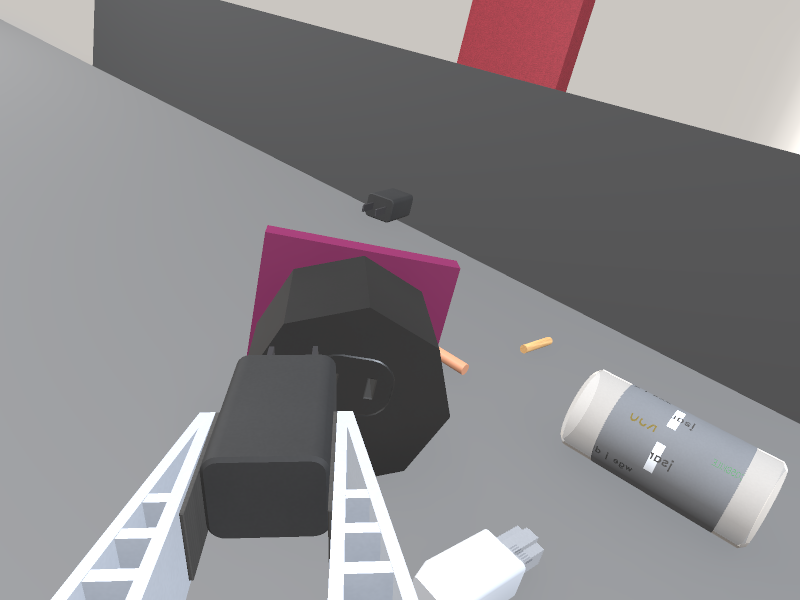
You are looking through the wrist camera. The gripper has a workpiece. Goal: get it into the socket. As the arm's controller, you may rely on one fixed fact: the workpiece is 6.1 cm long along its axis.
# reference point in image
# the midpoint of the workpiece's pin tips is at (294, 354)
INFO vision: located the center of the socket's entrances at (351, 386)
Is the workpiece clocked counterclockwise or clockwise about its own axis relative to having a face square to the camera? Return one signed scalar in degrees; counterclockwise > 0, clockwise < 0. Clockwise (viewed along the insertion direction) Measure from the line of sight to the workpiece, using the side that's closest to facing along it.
+11.3
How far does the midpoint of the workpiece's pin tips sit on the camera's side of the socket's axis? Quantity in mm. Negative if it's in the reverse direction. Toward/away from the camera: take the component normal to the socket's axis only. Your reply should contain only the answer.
+17
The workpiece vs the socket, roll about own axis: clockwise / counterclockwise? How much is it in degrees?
11.2° counterclockwise
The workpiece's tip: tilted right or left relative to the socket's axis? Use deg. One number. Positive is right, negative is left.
+1.4
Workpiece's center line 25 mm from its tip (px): (285, 402)
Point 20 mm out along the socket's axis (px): (352, 422)
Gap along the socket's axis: 11 mm
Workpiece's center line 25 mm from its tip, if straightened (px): (287, 403)
